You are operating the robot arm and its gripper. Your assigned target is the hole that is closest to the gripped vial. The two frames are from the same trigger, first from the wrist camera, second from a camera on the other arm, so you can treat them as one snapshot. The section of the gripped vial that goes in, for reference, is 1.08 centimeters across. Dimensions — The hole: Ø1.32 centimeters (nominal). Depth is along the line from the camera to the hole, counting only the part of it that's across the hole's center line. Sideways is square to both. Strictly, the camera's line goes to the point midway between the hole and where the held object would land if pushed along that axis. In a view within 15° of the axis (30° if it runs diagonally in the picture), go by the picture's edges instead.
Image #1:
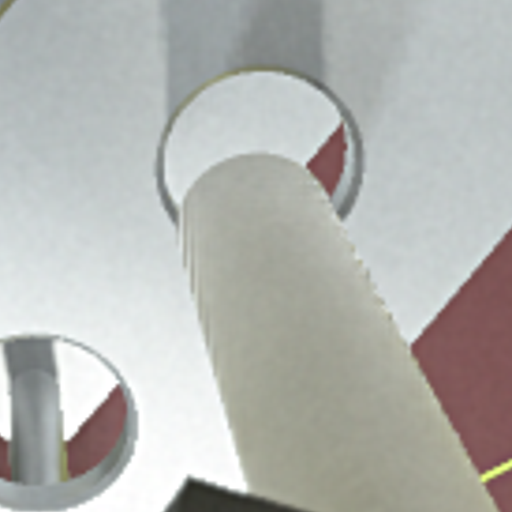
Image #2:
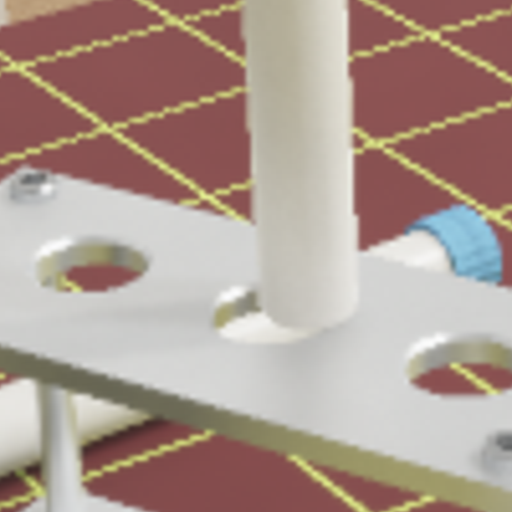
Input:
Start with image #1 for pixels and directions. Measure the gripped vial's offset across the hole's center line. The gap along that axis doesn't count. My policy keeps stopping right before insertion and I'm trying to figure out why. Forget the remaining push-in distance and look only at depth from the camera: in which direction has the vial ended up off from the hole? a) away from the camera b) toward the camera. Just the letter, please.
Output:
a

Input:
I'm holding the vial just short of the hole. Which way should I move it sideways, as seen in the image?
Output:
Right.

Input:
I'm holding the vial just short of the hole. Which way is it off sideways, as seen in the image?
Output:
Left.
